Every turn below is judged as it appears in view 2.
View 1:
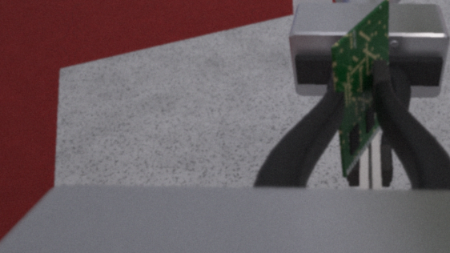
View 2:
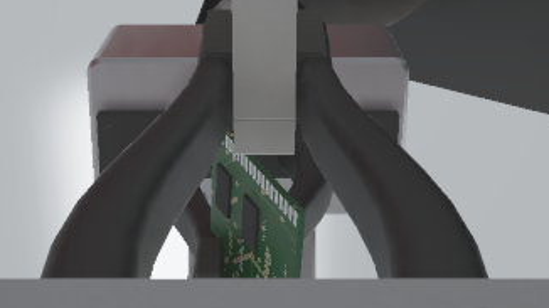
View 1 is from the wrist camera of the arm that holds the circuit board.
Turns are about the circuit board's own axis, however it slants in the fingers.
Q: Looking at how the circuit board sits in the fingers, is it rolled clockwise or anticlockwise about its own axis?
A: anticlockwise
